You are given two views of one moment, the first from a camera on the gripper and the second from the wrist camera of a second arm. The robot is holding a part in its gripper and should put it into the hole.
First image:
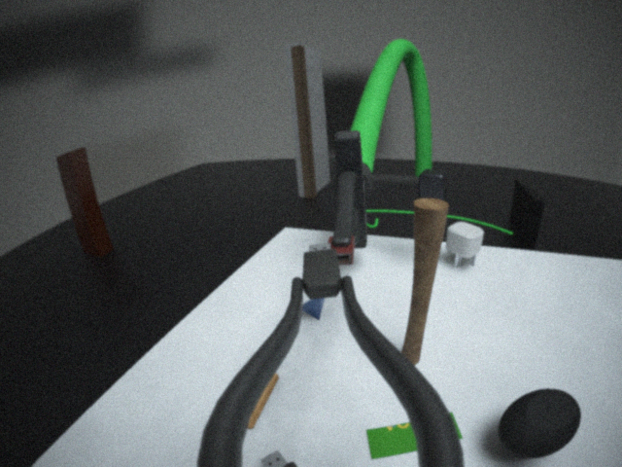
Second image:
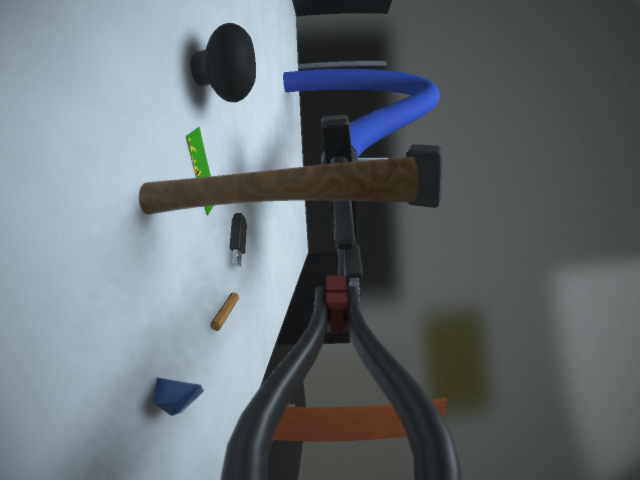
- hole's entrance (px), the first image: (338, 258)
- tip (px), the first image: (319, 247)
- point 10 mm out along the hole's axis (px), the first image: (337, 267)
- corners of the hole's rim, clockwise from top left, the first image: (328, 255), (349, 254), (349, 262), (328, 262)
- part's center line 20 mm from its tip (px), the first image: (321, 264)
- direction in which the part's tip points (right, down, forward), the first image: [0.00, -0.41, 0.91]
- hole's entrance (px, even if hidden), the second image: (335, 289)
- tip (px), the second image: (354, 302)
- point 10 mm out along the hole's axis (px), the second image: (335, 278)
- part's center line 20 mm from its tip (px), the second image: (352, 276)
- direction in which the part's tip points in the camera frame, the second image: [-0.03, 0.57, -0.82]
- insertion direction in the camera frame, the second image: [-0.02, 0.41, -0.91]
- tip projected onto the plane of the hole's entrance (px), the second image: (355, 305)
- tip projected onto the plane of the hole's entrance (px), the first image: (320, 244)
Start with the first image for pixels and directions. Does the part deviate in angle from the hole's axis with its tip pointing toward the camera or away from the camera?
away
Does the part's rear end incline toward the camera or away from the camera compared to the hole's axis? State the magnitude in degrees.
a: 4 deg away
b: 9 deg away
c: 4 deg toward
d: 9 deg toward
c
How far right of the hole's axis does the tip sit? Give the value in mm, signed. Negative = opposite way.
-12.4
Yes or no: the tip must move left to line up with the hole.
no
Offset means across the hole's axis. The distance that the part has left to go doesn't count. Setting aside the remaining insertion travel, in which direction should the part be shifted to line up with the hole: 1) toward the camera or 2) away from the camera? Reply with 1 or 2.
2
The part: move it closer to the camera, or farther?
Farther
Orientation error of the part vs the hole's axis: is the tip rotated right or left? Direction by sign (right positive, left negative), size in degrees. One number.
-10
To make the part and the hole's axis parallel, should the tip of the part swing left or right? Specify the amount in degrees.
10 deg right
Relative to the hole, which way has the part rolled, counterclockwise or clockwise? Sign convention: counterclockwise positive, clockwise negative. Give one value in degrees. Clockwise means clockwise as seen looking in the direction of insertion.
0
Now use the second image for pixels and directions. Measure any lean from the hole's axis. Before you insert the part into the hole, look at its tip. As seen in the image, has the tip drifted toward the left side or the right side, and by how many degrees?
The left side, 2 degrees
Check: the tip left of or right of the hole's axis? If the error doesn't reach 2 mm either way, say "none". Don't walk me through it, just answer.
right
